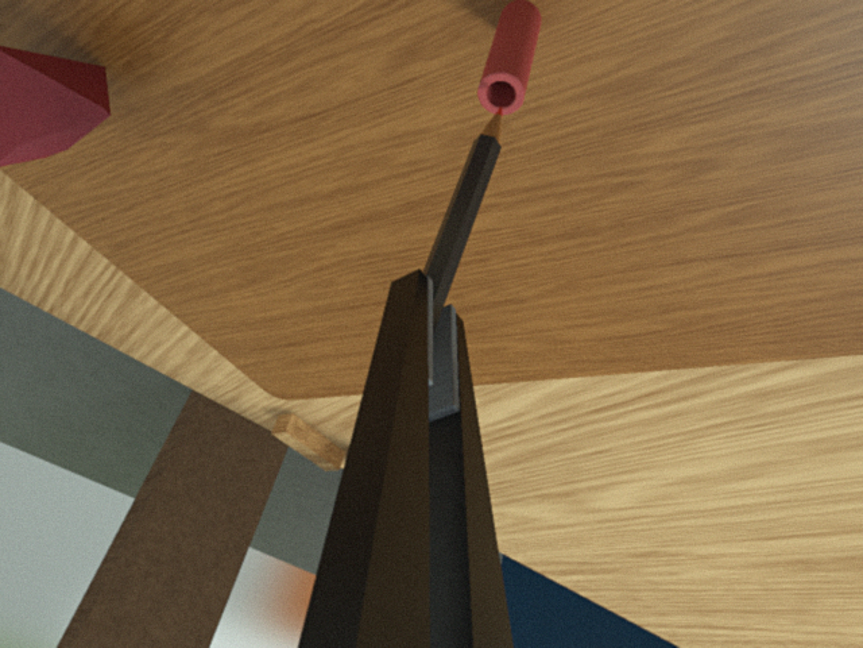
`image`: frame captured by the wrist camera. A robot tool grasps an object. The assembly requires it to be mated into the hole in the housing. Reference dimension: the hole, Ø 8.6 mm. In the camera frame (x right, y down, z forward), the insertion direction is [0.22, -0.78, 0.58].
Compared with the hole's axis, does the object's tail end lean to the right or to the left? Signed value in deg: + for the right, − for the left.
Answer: -5
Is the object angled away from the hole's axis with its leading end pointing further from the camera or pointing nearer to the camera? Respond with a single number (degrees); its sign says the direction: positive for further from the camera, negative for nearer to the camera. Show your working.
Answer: Leading end at (501, 108)
50 mm back along its center line: (446, 253)
If it were straight, that would be at (468, 232)
The difference has a component of 30.2 px further from the camera
At about 2.87 px/mm, that's 30.2 / 2.87 = 10.5 mm
Its tail end leans asin(10.5 / 50) = 12° that way, so its leading end points nearer to the camera
So: -12
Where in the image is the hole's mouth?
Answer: (500, 95)
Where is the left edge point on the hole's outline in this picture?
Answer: (486, 91)
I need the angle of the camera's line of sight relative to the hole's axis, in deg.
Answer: 33 degrees
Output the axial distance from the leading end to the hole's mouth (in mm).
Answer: 6.3 mm
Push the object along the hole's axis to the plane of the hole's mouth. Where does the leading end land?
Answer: (504, 95)
